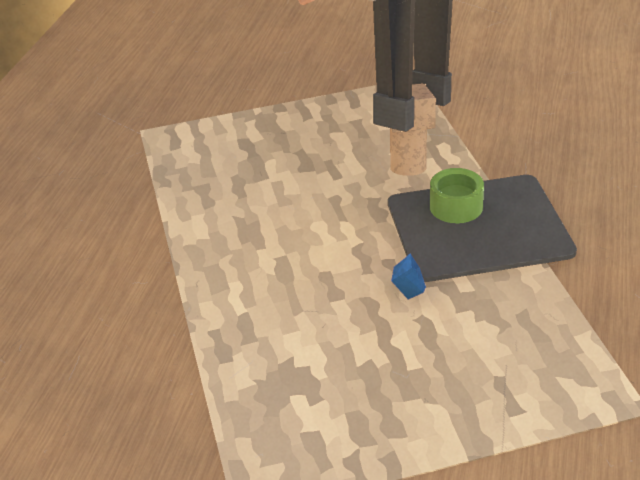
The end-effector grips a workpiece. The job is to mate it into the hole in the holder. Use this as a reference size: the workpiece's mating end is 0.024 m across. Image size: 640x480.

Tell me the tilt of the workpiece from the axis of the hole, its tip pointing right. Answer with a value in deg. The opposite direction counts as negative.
-0.1
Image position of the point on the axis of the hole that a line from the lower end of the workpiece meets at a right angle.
[457, 169]
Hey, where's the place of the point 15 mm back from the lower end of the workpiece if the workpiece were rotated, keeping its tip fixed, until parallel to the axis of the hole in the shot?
[408, 149]
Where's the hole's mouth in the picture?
[456, 183]
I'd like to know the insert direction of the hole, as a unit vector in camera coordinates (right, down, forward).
[0.06, 0.77, 0.63]
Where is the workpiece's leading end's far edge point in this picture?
[408, 160]
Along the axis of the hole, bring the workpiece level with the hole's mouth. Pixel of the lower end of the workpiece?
[408, 181]
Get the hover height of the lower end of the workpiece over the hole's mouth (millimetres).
10.9
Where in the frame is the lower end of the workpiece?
[408, 168]
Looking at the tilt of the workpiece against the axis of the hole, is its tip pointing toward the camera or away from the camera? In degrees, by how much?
10.9° toward
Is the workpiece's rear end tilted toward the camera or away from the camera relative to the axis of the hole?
away
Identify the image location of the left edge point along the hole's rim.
[437, 182]
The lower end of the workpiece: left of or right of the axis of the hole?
left
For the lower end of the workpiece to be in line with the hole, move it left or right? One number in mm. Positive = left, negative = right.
-32.5
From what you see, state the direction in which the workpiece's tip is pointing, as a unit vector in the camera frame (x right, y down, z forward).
[0.04, 0.88, 0.48]
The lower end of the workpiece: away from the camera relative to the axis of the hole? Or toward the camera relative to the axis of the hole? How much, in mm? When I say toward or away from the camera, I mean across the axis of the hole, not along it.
1.4 mm away
